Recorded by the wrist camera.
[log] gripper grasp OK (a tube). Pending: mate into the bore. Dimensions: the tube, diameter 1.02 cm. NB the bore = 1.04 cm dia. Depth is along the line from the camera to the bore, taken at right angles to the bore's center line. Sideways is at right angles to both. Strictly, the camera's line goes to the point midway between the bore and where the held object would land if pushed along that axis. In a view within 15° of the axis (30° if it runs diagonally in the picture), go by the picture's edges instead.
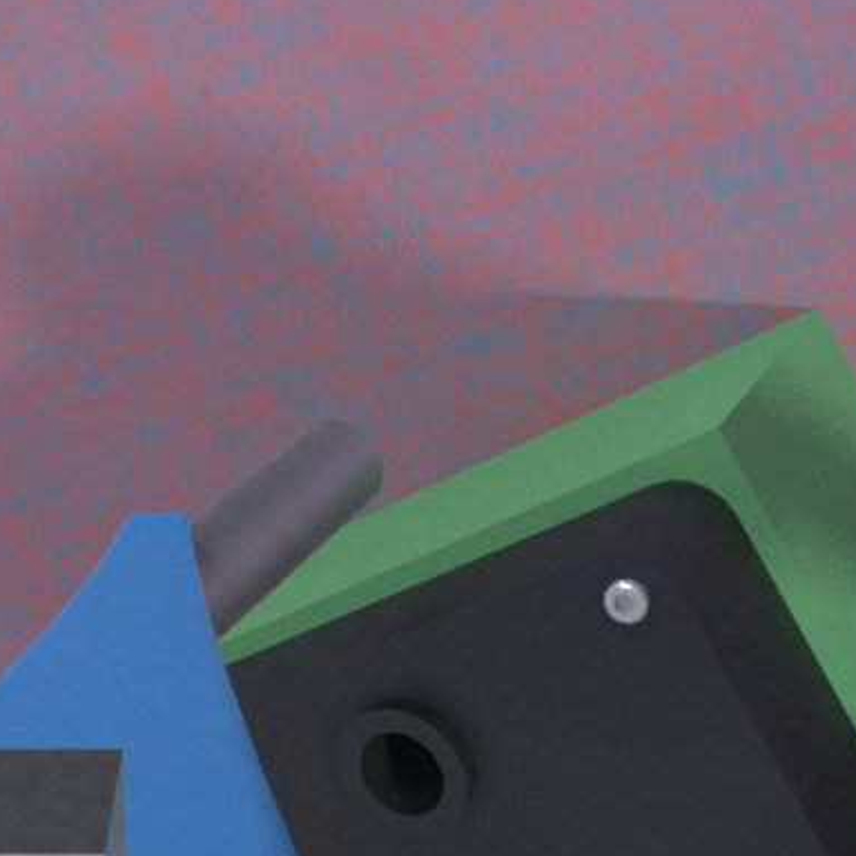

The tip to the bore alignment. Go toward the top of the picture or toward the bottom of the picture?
down

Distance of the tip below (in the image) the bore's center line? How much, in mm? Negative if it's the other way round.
-29

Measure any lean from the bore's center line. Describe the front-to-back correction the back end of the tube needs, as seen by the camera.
Leaning toward the camera

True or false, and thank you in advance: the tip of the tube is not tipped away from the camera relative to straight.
True

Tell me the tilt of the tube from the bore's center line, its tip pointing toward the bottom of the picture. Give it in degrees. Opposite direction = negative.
-1

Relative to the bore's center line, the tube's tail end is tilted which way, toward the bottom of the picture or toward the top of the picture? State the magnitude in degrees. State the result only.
1° down
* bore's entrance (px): (401, 774)
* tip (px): (340, 463)
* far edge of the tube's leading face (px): (316, 489)
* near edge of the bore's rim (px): (429, 750)
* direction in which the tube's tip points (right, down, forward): [0.53, -0.40, 0.75]
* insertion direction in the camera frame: [0.47, -0.30, 0.83]
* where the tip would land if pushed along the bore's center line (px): (354, 452)
